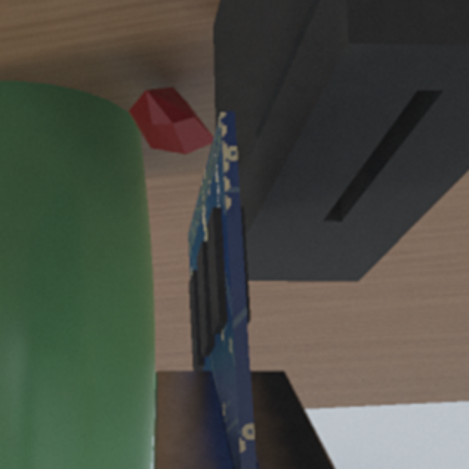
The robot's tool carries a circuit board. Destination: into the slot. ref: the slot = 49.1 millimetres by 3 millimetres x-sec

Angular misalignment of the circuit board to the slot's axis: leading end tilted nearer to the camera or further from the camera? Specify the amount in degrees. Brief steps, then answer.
If it were straight, the circuit board would be seen about 71° from end-on
It's seen about 71° from end-on
Its tail end leans 71 - 71 = 0°
So: 0 degrees
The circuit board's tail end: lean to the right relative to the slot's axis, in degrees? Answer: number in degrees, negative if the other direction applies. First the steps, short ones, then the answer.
Leading end at (207, 180)
20 mm back along its center line: (215, 327)
If it were straight, that would be at (210, 327)
The difference has a component of 4.8 px to the right
At about 7.75 px/mm, that's 4.8 / 7.75 = 0.6 mm
Its tail end leans asin(0.6 / 20) = 2° that way, so its leading end points to the left
So: 2
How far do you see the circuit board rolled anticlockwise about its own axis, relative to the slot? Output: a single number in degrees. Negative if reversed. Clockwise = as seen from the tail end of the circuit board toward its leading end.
2
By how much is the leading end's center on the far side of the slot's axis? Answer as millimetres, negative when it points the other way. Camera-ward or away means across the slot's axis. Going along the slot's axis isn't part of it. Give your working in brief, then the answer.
Leading end at (207, 180), slot at (373, 166)
Gap along the axis ≈ 2.2 mm
Pushed straight in, it lands at (207, 165)
Its miss has a component of 10.7 px nearer to the camera
Scale that way ≈ 2.58 px/mm
Offset = 10.7 / 2.58 = 4.1 mm
So: -4.1
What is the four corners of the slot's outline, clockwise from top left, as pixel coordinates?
(417, 90), (443, 90), (341, 221), (322, 221)
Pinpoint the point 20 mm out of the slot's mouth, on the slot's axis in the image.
(381, 311)
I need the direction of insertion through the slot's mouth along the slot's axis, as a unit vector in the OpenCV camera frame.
[0.00, -0.98, 0.21]
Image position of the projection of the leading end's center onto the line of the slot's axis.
(374, 181)
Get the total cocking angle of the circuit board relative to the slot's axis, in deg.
2 degrees
